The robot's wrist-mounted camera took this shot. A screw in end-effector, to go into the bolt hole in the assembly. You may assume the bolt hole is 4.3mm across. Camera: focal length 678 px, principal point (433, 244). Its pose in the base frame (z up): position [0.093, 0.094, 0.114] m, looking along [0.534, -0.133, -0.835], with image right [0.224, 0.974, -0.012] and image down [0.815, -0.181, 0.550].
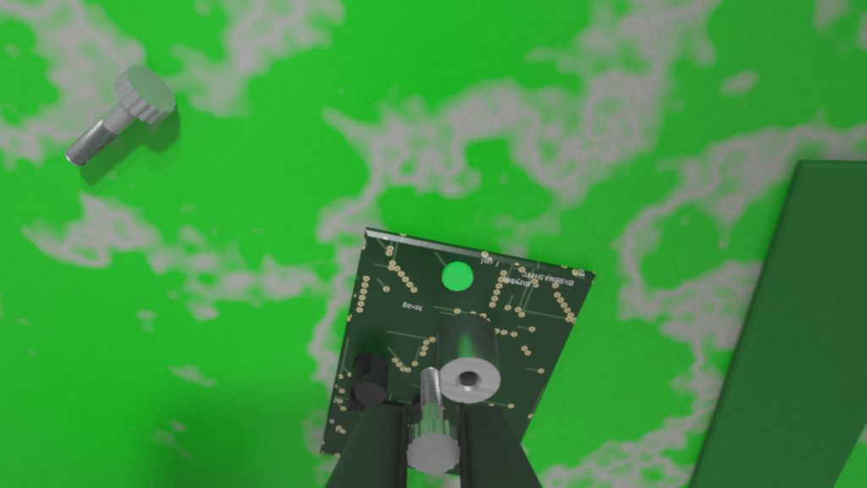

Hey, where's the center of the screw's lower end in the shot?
(430, 374)
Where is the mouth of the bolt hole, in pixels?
(468, 380)
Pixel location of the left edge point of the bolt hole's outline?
(457, 380)
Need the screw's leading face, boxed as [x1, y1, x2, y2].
[420, 366, 440, 382]
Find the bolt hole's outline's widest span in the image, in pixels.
21 px
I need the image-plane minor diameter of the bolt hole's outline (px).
15 px
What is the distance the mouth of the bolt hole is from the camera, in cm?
13.8 cm
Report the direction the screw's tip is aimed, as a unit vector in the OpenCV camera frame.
[-0.03, -0.46, 0.89]
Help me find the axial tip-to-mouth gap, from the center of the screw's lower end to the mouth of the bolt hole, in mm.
0.4 mm
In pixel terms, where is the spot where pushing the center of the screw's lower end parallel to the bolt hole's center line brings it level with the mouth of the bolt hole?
(430, 373)
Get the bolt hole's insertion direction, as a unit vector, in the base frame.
[0.00, 0.00, -1.00]
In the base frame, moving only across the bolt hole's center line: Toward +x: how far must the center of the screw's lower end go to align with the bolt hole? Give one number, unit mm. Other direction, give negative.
+3.5
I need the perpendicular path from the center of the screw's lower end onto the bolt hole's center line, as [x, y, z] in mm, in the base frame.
[3.5, 7.0, 0.0]
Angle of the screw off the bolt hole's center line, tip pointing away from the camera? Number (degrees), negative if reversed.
+6
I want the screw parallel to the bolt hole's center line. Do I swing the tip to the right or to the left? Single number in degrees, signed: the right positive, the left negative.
+3
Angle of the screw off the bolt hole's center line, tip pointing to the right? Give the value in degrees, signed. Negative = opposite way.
-3
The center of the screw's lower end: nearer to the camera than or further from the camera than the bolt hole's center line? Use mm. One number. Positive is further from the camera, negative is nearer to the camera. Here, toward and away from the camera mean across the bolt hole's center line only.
-2.0
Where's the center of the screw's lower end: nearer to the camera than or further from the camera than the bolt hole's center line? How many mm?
nearer, 2.0 mm
